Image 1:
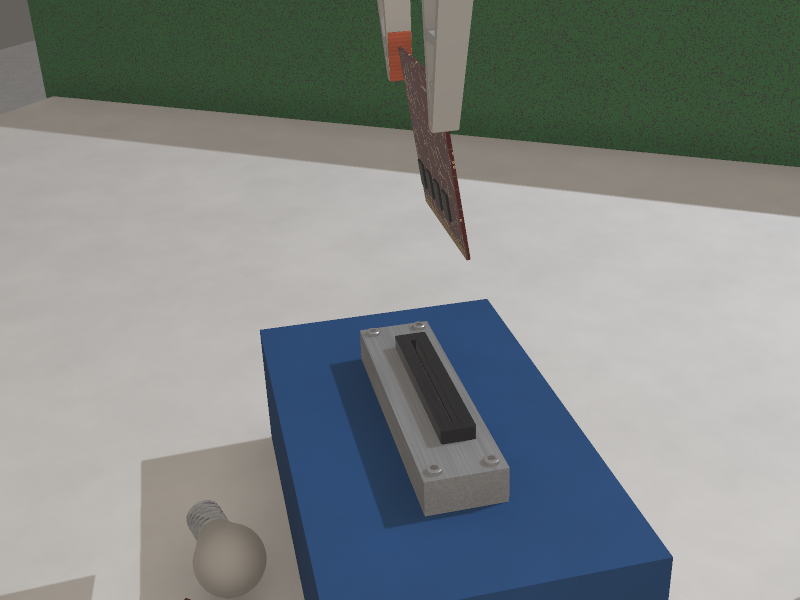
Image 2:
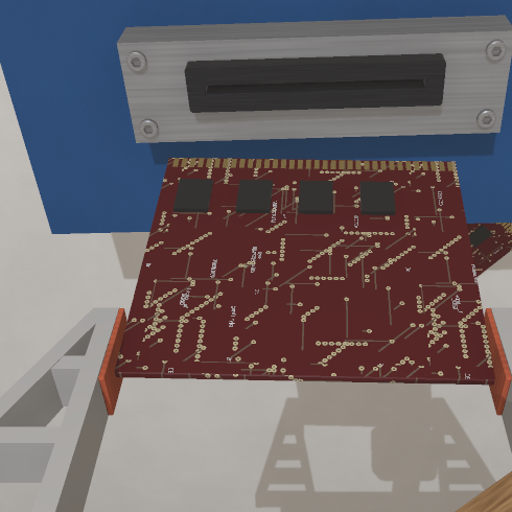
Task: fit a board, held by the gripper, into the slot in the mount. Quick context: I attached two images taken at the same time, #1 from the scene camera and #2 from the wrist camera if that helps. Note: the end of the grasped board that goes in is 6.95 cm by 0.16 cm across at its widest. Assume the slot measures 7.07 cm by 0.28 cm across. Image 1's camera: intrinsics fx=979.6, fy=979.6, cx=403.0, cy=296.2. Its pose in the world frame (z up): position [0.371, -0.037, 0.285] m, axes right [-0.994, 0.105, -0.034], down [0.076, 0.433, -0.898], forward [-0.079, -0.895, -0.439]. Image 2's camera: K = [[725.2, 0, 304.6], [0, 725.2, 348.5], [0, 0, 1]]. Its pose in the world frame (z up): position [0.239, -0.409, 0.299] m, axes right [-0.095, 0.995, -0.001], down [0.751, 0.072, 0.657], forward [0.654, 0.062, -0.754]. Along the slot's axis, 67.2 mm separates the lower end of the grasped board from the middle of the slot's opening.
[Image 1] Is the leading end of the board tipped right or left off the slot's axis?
right
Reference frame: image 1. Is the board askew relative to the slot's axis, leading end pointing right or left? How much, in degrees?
8° right
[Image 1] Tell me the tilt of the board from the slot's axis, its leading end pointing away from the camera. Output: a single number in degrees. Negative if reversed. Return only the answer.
0
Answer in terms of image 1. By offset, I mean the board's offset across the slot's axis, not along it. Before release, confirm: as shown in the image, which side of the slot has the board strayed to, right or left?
Right
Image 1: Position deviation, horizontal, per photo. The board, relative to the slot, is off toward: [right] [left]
Right
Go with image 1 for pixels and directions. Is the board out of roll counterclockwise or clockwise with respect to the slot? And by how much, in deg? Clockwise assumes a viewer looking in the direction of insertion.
2° clockwise
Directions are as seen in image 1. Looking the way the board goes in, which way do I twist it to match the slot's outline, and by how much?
Counterclockwise, 2°
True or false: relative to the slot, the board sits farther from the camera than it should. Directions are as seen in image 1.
True
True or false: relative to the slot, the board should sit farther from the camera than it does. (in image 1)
False
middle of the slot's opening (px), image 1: (432, 377)
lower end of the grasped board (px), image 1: (446, 228)
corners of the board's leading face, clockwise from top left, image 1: (426, 202), (430, 202), (469, 258), (465, 259)
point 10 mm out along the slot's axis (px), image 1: (431, 356)
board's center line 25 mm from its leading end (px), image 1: (436, 170)
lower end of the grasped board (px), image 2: (311, 161)
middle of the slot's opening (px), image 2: (315, 87)
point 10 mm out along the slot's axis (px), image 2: (315, 99)
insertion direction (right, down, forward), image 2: [0.00, -0.66, 0.75]
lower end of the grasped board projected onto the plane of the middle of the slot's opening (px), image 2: (310, 62)
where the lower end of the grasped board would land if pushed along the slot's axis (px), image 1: (448, 373)
